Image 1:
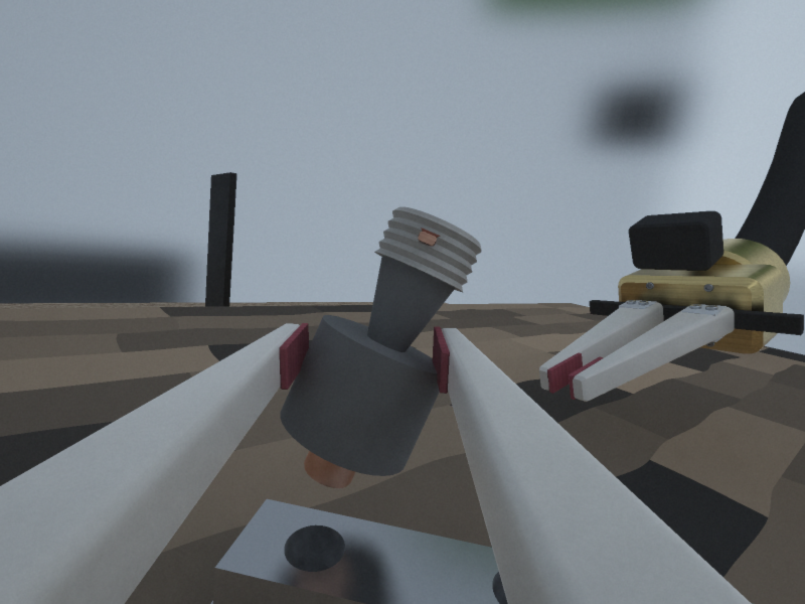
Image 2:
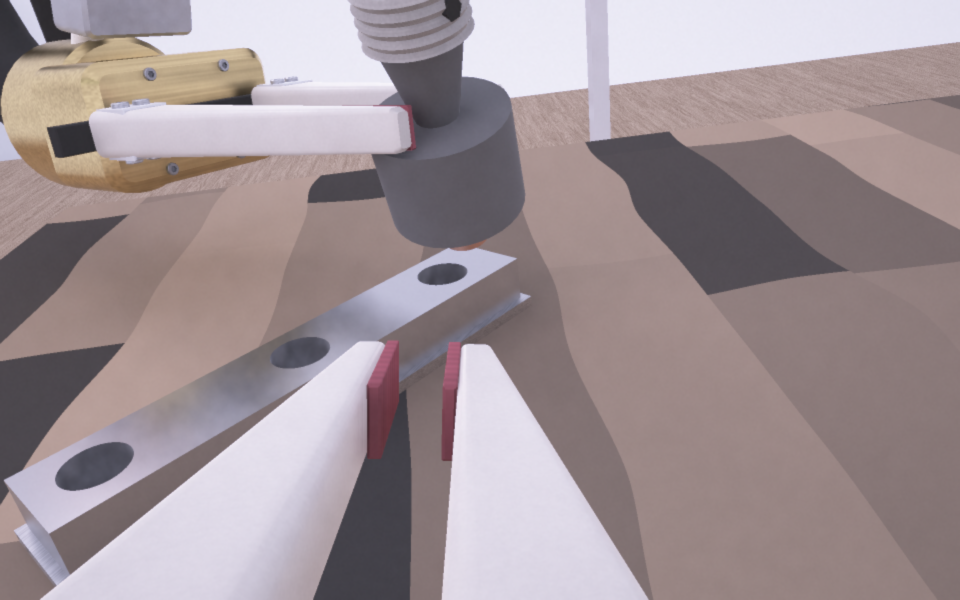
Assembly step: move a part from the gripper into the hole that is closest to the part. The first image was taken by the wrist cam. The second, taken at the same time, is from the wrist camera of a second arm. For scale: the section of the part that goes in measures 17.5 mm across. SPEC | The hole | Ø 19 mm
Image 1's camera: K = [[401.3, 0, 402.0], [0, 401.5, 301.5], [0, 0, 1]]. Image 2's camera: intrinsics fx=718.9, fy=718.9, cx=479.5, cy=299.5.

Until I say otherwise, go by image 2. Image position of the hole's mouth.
[442, 273]
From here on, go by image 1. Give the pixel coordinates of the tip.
[327, 472]
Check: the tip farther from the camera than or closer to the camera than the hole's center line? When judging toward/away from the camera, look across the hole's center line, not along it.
Farther
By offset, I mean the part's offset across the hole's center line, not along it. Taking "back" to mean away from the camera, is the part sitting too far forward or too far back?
too far back
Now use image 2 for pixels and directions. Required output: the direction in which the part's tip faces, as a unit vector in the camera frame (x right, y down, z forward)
[0.17, 0.69, 0.71]
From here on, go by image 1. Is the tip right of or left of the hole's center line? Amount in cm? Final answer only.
Right, 0.1 cm
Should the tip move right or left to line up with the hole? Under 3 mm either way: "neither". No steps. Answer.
neither
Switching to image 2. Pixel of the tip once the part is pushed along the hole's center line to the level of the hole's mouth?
[471, 279]
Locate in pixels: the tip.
[466, 235]
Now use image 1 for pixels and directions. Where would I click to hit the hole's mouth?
[315, 546]
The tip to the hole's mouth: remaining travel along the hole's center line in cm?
1.7 cm
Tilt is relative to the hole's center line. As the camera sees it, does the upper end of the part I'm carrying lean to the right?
Yes
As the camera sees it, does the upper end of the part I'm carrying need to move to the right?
No
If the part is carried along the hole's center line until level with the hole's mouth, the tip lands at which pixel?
[322, 517]
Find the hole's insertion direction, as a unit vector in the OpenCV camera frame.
[-0.12, 0.98, 0.16]
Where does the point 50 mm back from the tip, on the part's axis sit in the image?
[387, 340]
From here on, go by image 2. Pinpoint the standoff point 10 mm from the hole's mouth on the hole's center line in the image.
[438, 249]
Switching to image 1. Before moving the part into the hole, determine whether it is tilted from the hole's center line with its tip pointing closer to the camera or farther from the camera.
Closer
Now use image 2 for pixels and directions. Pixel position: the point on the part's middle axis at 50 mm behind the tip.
[436, 112]
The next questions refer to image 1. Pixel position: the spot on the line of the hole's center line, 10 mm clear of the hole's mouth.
[318, 518]
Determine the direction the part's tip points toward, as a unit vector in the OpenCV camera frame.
[-0.41, 0.91, 0.03]
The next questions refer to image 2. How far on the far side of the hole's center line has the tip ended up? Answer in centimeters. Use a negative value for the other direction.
-0.8
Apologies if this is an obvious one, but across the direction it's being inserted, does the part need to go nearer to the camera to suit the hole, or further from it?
further
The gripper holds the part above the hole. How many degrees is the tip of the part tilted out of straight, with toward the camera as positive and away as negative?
-18°
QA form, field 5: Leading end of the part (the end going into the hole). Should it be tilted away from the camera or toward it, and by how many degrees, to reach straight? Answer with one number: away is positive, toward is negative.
-18°
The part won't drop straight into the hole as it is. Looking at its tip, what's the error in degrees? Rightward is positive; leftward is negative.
+5°
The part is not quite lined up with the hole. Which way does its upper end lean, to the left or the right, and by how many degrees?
To the left, 5°
